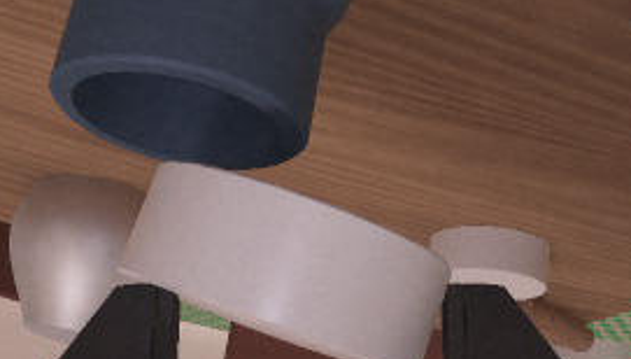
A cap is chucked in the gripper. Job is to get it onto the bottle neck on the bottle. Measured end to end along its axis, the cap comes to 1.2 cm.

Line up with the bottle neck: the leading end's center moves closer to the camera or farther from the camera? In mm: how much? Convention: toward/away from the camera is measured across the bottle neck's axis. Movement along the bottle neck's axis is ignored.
closer, 0.7 mm
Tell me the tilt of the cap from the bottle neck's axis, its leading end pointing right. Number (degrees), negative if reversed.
+10
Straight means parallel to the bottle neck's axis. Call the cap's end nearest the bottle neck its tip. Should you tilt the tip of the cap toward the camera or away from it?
away
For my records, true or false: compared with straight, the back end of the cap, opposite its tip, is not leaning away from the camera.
False
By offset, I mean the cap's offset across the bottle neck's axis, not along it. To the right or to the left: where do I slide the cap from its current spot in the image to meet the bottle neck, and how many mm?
To the left, 15.3 mm
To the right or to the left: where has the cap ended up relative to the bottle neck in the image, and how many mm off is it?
To the right, 15.3 mm
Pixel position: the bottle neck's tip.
[176, 121]
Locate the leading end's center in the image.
[304, 222]
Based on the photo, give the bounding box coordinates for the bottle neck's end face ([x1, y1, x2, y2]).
[53, 62, 302, 170]
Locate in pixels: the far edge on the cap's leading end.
[295, 239]
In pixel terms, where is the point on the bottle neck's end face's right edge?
[302, 146]
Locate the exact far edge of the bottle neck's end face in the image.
[175, 163]
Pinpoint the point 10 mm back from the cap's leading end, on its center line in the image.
[271, 310]
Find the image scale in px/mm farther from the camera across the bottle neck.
3.4
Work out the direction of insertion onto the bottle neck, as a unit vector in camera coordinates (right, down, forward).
[0.15, -0.84, 0.51]
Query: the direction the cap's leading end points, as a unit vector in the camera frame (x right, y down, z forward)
[0.34, -0.86, 0.37]
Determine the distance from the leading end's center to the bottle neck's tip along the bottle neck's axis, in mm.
8.1 mm
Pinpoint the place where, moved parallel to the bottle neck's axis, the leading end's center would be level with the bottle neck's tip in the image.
[316, 151]
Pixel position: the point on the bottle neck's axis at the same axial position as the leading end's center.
[160, 191]
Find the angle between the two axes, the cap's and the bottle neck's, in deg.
14°
